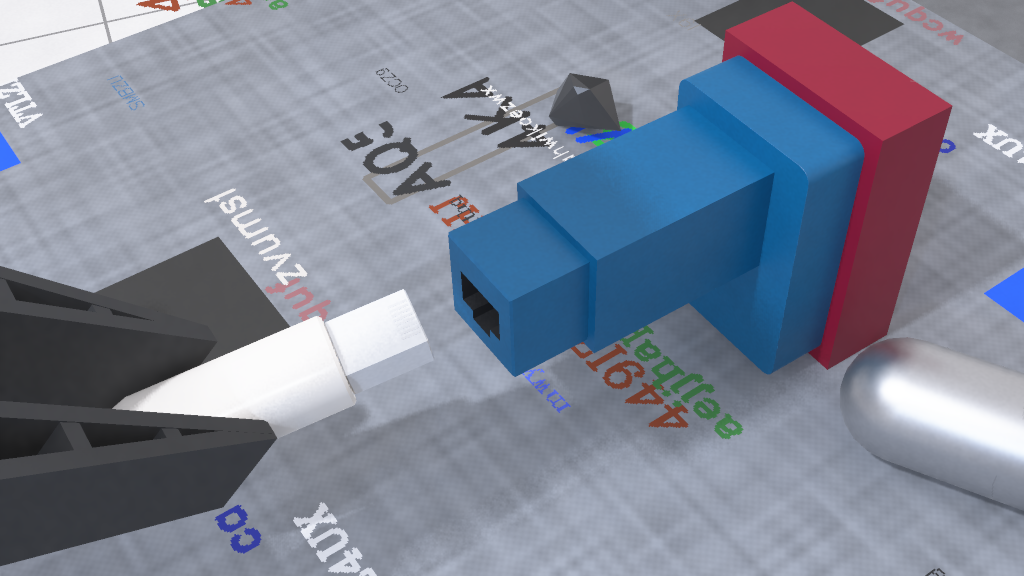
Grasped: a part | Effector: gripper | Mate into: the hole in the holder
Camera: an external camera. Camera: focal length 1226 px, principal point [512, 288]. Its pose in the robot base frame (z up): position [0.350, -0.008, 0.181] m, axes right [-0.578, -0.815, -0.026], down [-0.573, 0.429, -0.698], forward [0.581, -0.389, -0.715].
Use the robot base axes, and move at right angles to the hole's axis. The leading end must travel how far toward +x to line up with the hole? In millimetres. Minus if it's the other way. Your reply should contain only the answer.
-2
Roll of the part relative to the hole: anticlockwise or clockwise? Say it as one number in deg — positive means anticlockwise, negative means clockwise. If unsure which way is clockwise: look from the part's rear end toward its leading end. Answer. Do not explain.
-8
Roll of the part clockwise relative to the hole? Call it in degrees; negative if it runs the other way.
8
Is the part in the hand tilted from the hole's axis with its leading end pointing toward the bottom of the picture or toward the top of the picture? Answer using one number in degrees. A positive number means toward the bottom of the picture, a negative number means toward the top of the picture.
3
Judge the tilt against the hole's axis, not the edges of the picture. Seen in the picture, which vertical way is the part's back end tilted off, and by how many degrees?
Up, 3°
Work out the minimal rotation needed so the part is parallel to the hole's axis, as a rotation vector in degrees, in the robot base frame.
[10, 0, 12]
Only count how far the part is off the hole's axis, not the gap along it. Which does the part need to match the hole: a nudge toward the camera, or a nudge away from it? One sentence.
It needs a nudge toward the camera.
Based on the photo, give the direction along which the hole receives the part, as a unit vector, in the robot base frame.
[-0.03, -1.00, 0.00]
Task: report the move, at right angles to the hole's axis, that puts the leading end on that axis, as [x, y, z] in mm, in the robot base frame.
[-2.3, 0.1, 0.0]
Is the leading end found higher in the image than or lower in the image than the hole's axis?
Higher
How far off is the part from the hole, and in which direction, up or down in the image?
2 mm up
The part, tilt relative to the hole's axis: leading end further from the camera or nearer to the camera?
Nearer
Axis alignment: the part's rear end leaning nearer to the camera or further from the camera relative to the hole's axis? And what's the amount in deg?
Further, 15°
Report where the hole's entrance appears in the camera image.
[480, 305]
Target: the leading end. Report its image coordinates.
[419, 324]
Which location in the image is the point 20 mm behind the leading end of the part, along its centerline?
[311, 370]
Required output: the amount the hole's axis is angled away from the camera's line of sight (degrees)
70°
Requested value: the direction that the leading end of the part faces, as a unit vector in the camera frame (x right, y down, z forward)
[0.91, -0.39, 0.12]
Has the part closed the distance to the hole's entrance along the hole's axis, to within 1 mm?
No
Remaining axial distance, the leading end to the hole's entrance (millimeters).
11 mm
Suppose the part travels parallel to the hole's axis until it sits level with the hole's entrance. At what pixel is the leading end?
[473, 298]
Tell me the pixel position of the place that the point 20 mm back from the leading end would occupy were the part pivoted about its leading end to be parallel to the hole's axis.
[316, 374]
